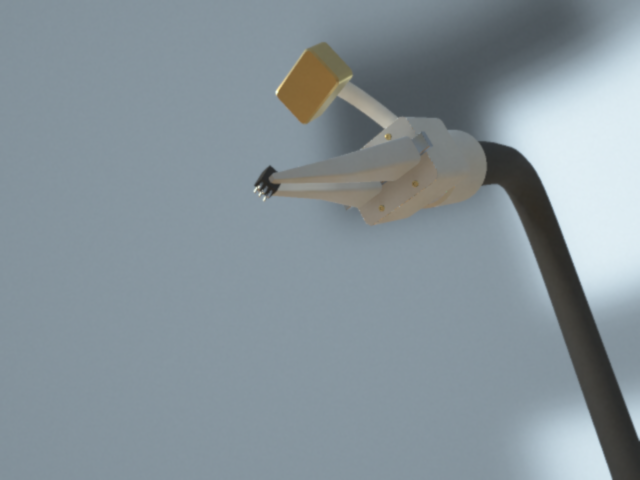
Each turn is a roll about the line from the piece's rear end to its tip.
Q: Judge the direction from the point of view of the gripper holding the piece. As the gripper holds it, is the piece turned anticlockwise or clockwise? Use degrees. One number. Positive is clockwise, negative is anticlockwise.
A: 0.0
